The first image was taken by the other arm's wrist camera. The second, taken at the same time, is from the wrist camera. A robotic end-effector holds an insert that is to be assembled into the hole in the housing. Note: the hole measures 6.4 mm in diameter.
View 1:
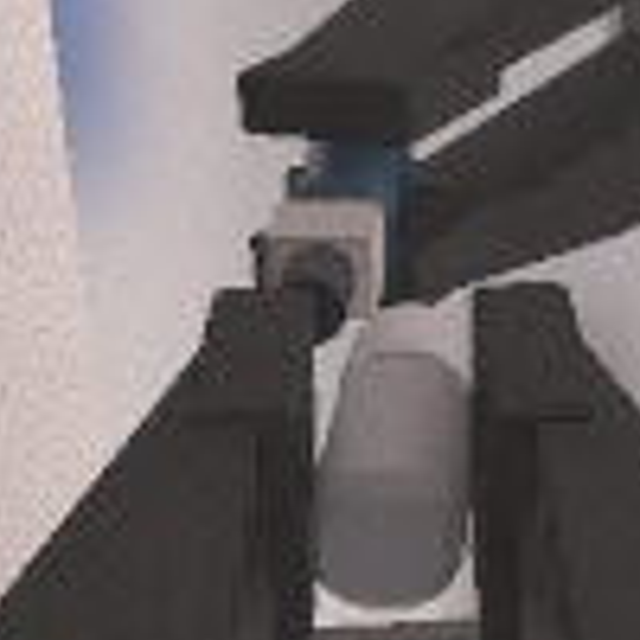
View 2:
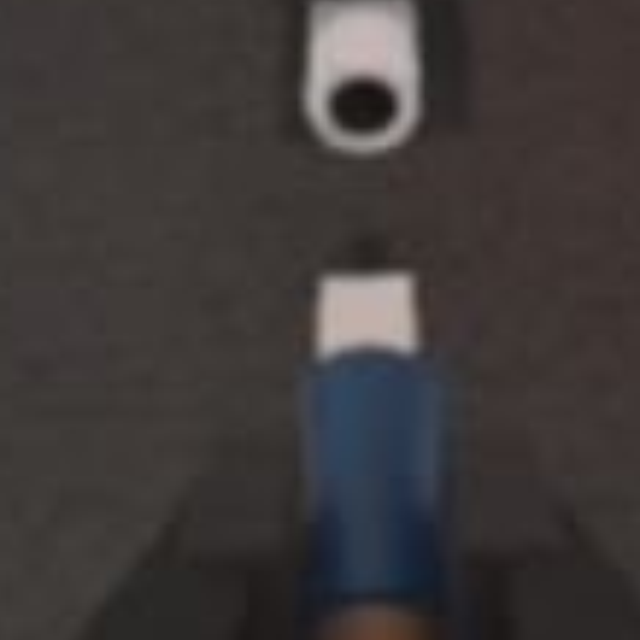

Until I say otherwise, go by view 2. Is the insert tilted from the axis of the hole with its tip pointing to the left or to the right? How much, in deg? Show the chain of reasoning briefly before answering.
Tip at x=368, y=262
30 mm back along its center line: x=371, y=524
If it were straight, that would be at x=371, y=524
The difference has a component of 0.0 px to the left
At about 14.51 px/mm, that's 0.0 / 14.51 = 0.0 mm
Its back end leans asin(0.0 / 30) = 0° that way
Final answer: 0°
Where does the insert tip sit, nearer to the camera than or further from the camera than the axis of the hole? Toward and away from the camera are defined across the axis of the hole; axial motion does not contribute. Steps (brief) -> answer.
View 2: tip at x=368, y=262, hole at x=363, y=107
View 1: tip at x=307, y=312, hole at x=414, y=364
Let g be the gap along the axis, d the offset away from view 2's camera, and s the offset to the right in view 2
s ≈ 0.3 mm
In view 2 it looks 12.8 mm out along the axis: 0.53 g + 0.85 d = 12.8
In view 1 it looks -8.6 mm across the axis (right is positive): -0.98 d - 0.22 s = -8.6
Solving: g = 10.2 mm, d = 8.7 mm
Final answer: further
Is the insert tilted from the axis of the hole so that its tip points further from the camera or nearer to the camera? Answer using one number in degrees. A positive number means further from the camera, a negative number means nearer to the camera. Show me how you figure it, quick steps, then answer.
If it were straight, the insert would be seen about 37° from end-on
It's seen about 37° from end-on
Its back end leans 37 - 37 = 0°
Final answer: 0
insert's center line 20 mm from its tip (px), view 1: x=336, y=229
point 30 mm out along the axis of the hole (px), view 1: x=437, y=230
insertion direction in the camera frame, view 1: [-0.08, 0.19, -0.98]
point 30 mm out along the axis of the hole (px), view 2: x=365, y=333
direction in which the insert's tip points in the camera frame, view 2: [-0.02, -0.56, 0.83]
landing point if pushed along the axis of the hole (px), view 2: x=367, y=191
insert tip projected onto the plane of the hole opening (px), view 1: x=290, y=363
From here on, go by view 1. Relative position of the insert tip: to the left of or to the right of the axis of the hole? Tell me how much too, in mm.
8.4 mm left
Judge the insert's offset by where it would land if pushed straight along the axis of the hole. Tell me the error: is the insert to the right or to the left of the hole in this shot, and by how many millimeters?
To the left, 8.4 millimeters
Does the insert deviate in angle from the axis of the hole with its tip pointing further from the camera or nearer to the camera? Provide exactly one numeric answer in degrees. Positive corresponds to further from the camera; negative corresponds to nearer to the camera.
0
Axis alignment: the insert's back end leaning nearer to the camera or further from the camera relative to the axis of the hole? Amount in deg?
0°
